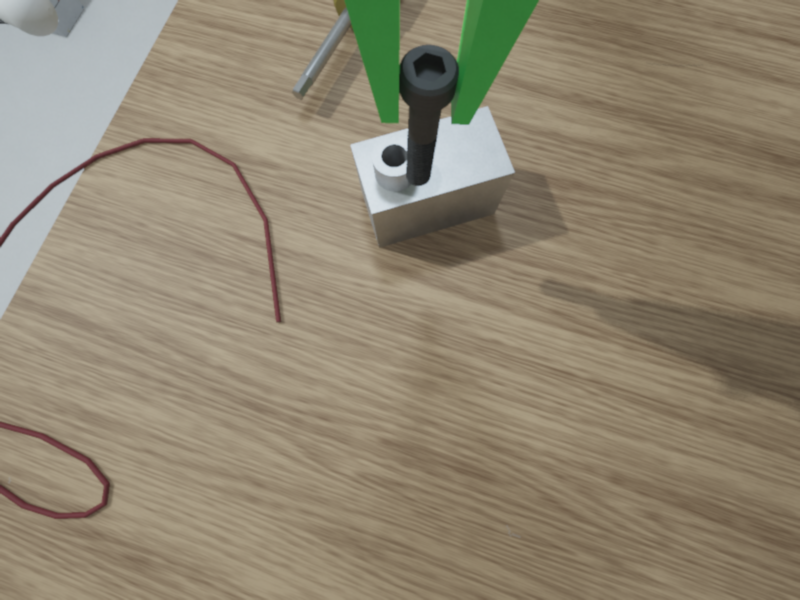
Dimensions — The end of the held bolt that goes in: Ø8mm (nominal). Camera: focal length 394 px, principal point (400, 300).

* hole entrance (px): (394, 155)
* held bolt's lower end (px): (418, 175)
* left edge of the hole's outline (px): (381, 156)
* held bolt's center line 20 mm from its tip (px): (422, 135)
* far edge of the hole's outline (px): (394, 144)
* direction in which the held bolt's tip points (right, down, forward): [-0.01, 0.21, 0.98]
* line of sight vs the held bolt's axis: 30 deg
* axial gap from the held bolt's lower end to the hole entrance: 18 mm
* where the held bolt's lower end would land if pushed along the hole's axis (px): (417, 201)
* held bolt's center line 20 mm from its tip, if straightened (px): (420, 134)
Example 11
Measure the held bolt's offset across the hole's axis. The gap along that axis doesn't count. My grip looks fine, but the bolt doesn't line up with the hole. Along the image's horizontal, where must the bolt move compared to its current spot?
To the left of it.
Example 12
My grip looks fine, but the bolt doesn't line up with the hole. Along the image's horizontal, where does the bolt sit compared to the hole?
To the right of it.
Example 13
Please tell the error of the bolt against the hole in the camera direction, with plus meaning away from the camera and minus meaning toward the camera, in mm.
-18 mm
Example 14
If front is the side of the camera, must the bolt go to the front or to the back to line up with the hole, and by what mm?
To the back, 18 mm.
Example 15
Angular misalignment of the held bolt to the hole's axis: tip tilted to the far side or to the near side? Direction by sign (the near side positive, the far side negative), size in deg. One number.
-1
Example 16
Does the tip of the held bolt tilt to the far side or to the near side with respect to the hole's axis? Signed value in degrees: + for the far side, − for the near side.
+1
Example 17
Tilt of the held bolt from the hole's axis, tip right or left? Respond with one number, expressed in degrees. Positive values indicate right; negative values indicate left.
-2
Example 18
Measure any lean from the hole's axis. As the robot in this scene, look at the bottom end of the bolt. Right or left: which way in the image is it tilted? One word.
left
